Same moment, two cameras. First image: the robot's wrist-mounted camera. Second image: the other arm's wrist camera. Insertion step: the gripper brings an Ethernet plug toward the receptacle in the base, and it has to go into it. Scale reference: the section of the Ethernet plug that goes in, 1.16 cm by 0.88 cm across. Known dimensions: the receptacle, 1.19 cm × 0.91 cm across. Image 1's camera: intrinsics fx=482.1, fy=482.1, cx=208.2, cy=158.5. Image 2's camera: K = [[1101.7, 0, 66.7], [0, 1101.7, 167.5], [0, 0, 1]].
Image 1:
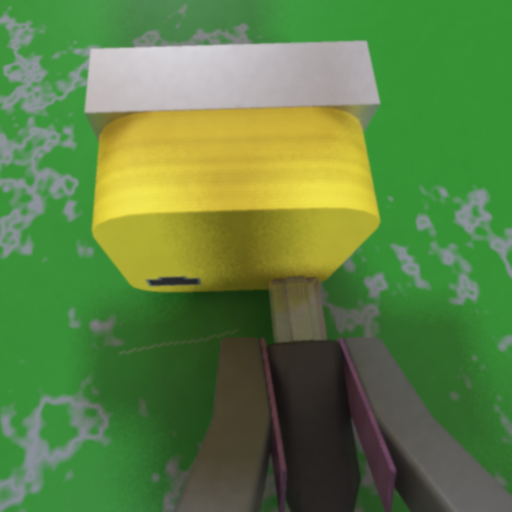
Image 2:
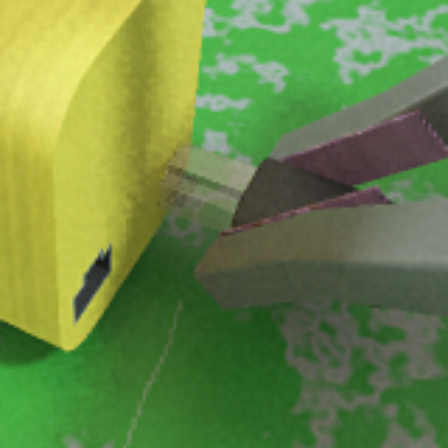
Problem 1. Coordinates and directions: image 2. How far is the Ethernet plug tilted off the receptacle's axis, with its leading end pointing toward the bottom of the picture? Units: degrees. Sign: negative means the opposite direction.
1.4
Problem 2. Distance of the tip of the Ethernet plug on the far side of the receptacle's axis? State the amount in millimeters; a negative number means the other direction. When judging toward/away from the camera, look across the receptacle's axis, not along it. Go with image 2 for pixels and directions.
18.8
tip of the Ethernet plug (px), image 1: (292, 281)
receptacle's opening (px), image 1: (174, 282)
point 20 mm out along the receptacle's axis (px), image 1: (173, 369)
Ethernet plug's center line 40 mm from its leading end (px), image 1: (315, 467)
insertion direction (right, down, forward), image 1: [-0.03, -0.90, 0.44]
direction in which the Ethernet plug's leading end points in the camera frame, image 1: [-0.05, -0.89, 0.45]
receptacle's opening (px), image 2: (92, 284)
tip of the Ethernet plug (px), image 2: (172, 174)
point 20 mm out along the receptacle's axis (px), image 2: (200, 333)
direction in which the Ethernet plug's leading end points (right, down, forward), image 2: [-0.88, -0.34, 0.34]
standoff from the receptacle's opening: 0.3 mm
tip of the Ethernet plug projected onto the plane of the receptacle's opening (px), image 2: (170, 174)
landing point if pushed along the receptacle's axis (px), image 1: (292, 279)
